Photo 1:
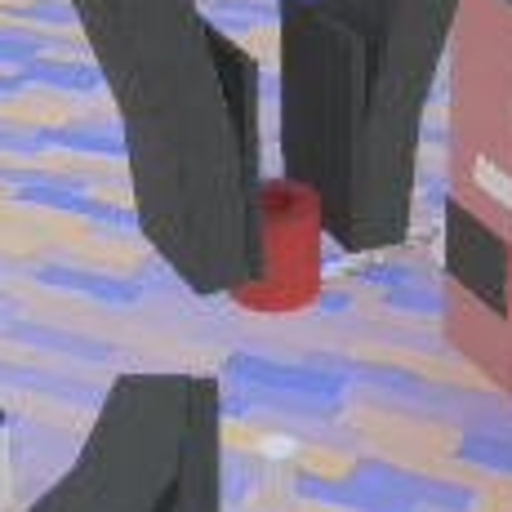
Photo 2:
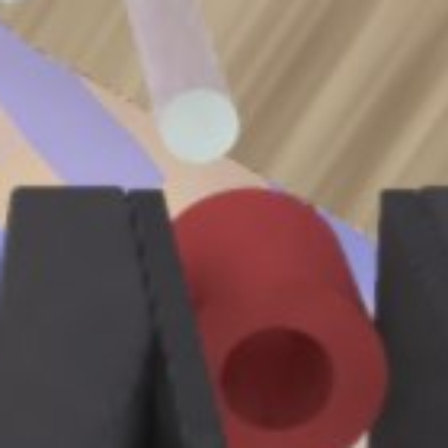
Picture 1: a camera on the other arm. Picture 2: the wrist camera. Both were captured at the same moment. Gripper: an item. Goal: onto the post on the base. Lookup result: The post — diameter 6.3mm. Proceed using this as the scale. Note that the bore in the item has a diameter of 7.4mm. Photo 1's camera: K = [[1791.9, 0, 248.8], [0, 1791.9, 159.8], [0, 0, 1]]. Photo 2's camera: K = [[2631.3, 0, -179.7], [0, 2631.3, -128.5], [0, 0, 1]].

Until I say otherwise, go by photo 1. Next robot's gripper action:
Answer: It's lined up and straight, so slide it straight on.

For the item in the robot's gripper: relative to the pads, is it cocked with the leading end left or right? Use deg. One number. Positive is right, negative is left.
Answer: 0

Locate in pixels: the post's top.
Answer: (276, 445)

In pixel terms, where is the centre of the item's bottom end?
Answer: (273, 289)

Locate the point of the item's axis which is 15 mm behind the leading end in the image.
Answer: (272, 201)

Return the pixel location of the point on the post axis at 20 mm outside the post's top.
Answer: (274, 338)

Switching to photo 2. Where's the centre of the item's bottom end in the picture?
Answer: (246, 278)

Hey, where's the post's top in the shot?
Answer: (199, 126)

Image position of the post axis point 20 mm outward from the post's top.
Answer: (230, 227)

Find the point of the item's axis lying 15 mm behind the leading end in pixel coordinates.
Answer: (276, 378)

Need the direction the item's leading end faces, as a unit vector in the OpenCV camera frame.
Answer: [0.03, -0.28, 0.96]

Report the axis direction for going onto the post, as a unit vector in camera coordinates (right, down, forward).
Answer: [0.03, -0.28, 0.96]

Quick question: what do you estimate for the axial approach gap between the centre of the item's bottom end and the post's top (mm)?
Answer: 28.8 mm

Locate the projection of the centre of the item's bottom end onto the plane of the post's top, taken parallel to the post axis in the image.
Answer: (199, 126)

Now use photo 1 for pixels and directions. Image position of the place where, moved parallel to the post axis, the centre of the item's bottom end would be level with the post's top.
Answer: (276, 445)

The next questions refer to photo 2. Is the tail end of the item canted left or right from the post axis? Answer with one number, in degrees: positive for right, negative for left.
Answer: 0
